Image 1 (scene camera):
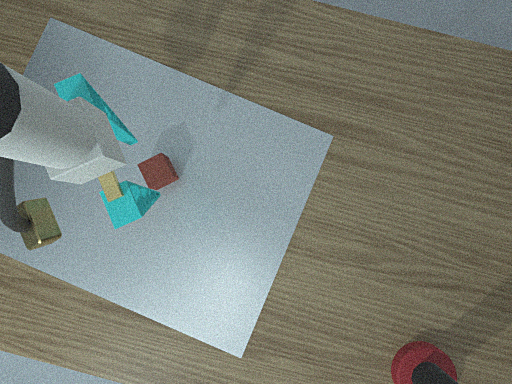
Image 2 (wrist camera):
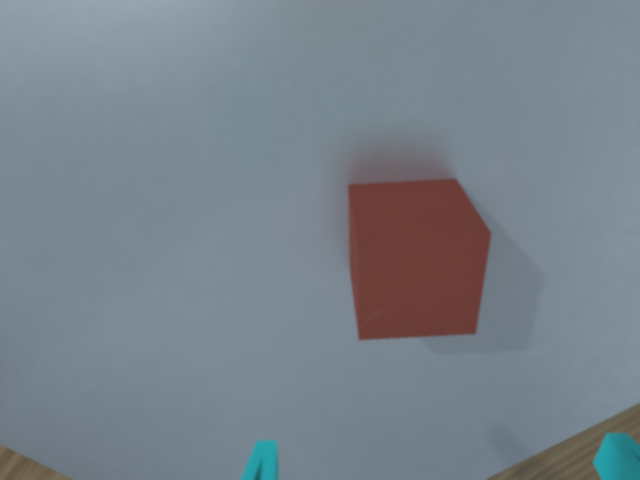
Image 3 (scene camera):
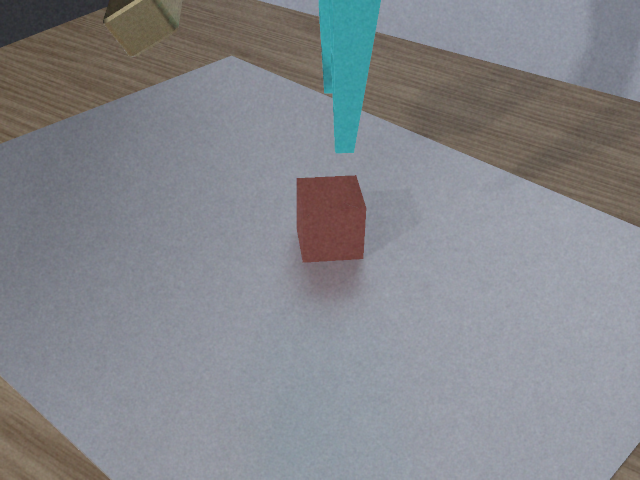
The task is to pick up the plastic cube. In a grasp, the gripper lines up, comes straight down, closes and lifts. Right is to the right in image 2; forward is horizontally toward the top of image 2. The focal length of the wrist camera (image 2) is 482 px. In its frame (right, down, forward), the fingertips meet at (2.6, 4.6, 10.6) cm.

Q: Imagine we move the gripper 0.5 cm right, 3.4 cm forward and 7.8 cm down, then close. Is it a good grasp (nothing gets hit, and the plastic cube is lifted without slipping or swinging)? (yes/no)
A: no

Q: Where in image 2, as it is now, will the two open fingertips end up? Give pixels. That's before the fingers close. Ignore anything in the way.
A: (300, 169) and (520, 167)
